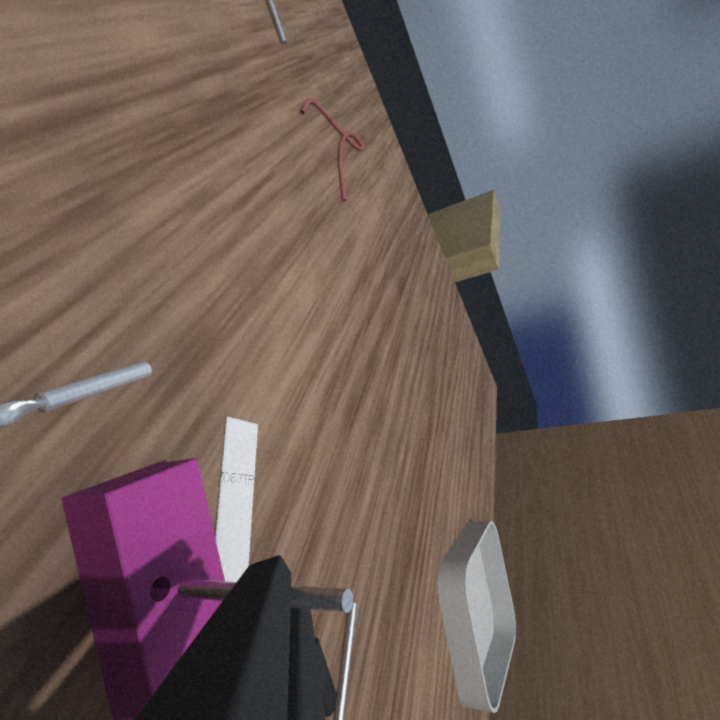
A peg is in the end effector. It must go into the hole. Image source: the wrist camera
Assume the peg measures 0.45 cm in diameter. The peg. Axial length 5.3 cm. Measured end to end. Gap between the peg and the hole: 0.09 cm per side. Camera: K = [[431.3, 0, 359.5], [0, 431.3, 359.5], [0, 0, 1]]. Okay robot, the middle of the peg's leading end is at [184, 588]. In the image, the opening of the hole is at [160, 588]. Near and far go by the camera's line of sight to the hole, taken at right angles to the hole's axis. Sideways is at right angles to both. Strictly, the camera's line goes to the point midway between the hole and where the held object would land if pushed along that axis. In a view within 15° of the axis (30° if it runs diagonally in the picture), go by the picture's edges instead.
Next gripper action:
It's lined up and straight, so push it straight in.
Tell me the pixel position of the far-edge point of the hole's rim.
[170, 589]
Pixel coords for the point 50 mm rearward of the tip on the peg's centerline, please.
[337, 599]
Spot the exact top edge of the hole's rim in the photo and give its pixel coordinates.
[164, 576]
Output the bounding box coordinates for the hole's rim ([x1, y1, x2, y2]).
[150, 576, 170, 601]
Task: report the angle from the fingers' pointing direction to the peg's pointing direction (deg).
68 degrees
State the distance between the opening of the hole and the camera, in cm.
15.0 cm
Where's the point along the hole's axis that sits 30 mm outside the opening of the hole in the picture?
[237, 594]
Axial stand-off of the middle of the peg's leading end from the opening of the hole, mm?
10.5 mm
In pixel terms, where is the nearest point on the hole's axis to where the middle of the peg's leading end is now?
[185, 590]
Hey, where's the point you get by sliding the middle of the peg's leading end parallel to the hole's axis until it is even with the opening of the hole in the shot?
[159, 586]
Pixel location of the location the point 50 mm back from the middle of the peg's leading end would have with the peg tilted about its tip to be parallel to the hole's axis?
[337, 599]
